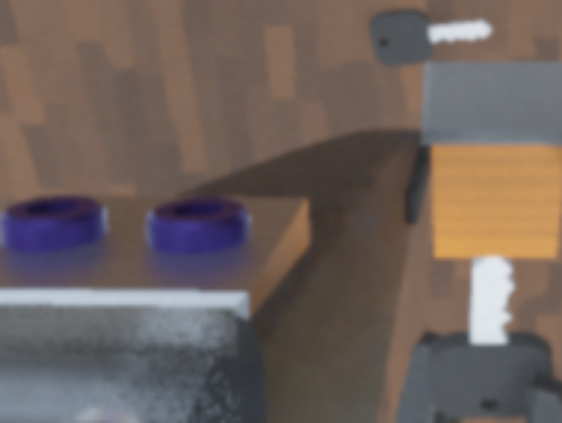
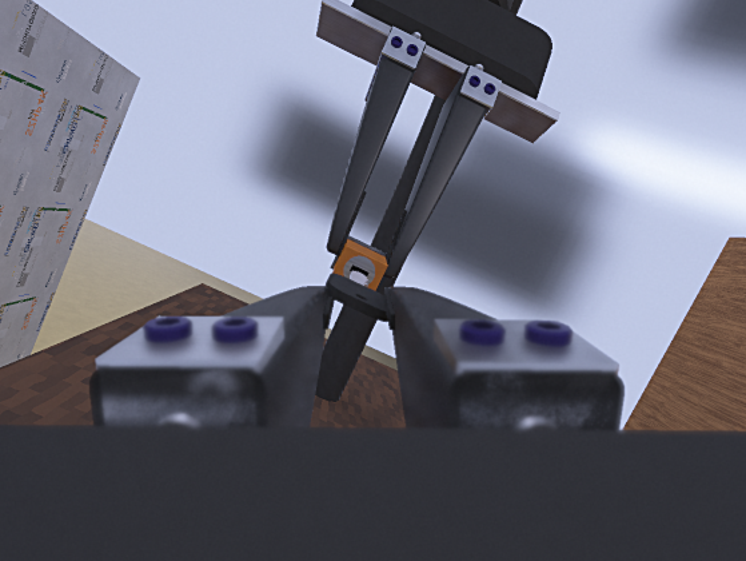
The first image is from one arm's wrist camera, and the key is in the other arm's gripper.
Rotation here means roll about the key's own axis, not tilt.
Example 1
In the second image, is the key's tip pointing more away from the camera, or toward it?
Away

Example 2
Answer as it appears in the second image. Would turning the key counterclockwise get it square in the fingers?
Yes

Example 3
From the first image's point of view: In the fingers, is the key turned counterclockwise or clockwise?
Counterclockwise

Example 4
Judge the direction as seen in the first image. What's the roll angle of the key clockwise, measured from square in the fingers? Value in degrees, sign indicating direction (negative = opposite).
-25.1
